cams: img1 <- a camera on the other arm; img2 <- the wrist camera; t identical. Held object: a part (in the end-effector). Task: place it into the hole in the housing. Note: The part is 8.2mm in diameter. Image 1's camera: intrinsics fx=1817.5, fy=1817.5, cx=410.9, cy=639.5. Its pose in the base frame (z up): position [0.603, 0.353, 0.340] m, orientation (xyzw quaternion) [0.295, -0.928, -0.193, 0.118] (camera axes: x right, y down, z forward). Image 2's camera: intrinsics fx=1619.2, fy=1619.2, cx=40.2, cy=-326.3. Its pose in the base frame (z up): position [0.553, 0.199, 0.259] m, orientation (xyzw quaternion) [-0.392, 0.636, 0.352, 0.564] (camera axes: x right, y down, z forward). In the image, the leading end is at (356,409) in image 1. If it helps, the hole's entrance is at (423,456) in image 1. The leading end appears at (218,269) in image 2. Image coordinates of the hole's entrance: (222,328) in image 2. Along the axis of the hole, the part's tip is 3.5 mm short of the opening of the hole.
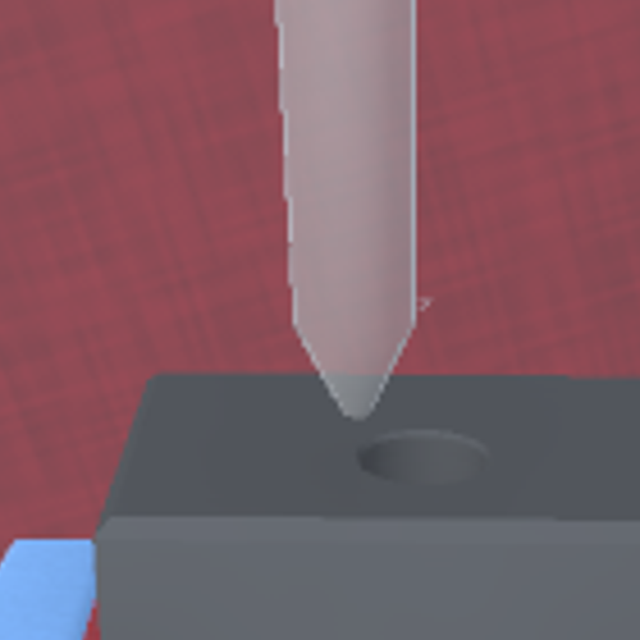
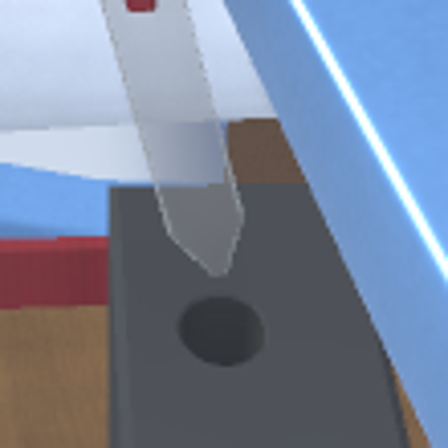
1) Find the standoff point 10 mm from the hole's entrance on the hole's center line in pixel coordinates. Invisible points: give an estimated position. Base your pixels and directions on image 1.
(425,320)
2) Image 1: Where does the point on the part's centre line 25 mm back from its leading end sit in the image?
(347,67)
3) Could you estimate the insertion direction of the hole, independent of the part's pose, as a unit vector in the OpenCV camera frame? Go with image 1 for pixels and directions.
[-0.01, 0.87, 0.49]
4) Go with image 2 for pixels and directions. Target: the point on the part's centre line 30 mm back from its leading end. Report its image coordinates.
(158,56)
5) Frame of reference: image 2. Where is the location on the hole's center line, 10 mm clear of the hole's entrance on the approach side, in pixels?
(226,260)
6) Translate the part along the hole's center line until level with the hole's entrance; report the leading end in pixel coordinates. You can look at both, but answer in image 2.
(217,292)
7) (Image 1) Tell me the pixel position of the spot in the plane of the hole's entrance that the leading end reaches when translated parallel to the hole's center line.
(356,456)
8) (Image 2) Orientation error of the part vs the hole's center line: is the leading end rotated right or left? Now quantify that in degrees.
Right, 13.2°
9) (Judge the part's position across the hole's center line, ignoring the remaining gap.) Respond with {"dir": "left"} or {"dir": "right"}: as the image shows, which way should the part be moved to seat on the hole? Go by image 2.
{"dir": "right"}
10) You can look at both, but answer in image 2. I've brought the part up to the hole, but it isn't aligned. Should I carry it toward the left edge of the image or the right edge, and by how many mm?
The right edge, 1 mm
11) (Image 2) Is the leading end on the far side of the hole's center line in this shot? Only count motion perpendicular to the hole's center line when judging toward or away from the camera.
Yes
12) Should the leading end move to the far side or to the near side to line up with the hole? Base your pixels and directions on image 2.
Near side
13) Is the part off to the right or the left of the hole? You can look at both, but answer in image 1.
It's off to the left.
